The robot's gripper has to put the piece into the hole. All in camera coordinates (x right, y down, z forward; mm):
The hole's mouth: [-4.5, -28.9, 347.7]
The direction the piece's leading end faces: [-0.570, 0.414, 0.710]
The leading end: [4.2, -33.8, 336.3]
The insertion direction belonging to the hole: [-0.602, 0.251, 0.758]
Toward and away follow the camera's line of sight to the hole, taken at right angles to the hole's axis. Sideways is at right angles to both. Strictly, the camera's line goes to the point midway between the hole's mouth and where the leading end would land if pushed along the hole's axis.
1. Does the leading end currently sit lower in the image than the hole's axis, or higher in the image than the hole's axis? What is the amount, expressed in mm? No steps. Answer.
1 mm higher

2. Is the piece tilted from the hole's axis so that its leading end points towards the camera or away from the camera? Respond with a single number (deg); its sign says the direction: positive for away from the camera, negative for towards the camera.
-4

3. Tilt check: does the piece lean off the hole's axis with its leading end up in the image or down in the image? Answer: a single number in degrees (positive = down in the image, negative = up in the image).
9
